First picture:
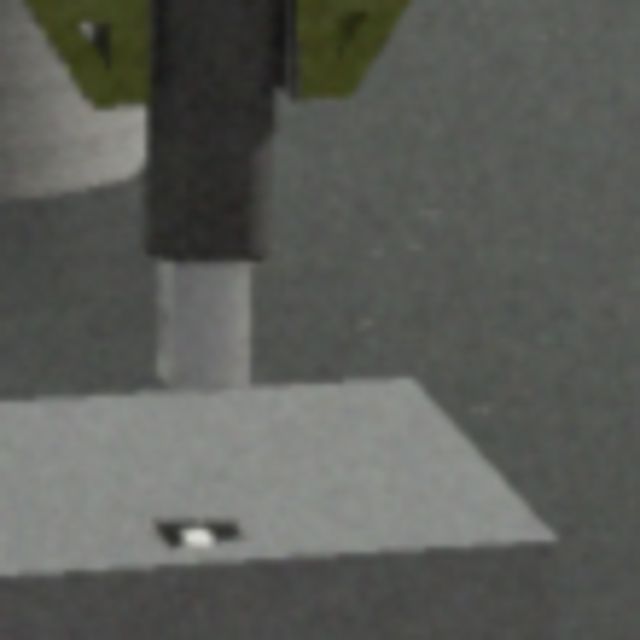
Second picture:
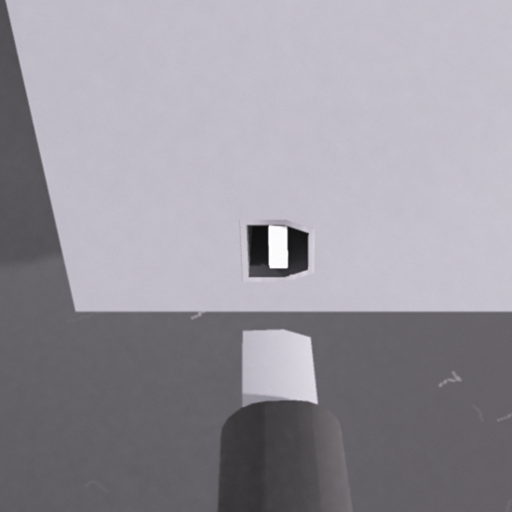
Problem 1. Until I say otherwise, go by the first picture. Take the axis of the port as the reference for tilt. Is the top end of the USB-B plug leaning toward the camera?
No
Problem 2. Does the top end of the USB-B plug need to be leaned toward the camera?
Yes
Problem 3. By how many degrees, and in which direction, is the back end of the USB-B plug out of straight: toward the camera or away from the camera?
5°, away from the camera
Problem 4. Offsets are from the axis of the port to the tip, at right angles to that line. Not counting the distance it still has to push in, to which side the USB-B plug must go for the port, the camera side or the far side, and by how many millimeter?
To the far side, 3.1 mm.
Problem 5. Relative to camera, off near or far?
Near
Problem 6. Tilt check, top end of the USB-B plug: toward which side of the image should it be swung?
Left
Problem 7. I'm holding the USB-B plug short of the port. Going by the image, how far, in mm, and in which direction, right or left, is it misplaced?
0.6 mm, right
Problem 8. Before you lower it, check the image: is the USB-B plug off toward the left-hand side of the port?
No
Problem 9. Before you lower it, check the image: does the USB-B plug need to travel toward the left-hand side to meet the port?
Yes
